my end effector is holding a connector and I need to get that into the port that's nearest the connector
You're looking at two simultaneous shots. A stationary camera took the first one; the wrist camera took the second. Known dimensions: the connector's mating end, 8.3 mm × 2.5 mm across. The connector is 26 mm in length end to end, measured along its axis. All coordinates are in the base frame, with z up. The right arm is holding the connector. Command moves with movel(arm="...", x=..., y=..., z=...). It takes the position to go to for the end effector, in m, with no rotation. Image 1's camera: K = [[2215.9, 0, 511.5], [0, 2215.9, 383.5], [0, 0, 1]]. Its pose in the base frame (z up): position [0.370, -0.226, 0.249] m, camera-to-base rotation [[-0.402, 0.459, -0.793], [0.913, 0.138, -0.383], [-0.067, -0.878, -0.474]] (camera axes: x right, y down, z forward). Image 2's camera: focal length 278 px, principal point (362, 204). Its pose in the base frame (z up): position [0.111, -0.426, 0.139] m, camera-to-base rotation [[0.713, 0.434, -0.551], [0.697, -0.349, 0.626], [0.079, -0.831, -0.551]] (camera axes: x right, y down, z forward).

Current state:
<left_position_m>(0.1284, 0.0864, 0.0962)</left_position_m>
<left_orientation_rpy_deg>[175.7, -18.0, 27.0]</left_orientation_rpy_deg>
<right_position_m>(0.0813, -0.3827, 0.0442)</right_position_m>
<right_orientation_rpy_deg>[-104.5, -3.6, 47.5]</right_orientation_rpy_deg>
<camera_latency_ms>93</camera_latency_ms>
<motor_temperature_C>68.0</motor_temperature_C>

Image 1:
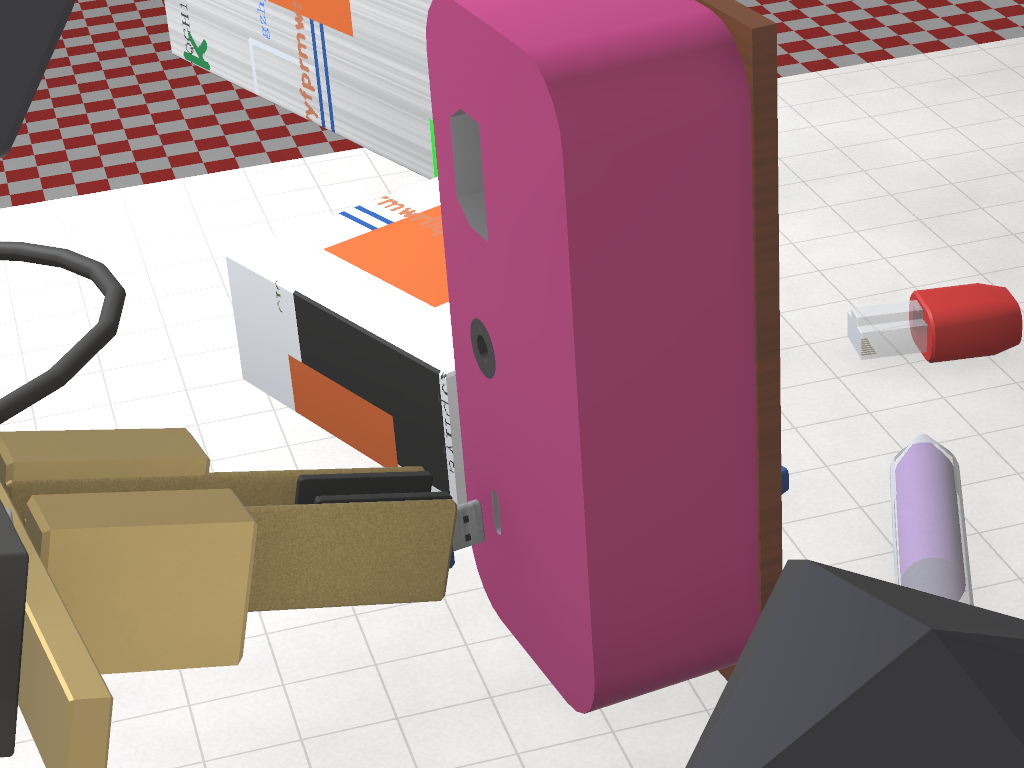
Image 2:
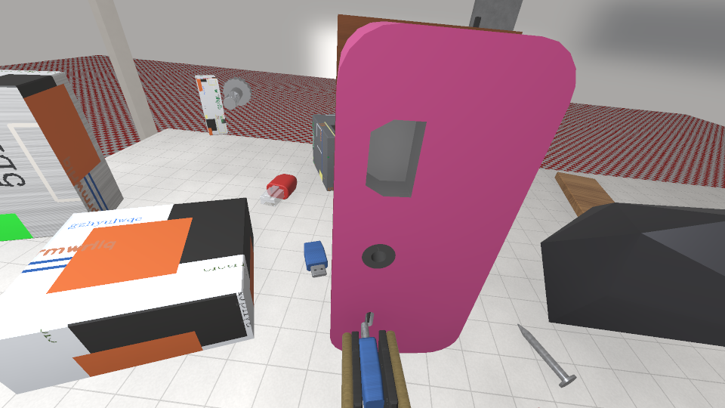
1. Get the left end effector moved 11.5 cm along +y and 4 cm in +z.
movel(arm="left", x=0.1284, y=0.2014, z=0.1362)
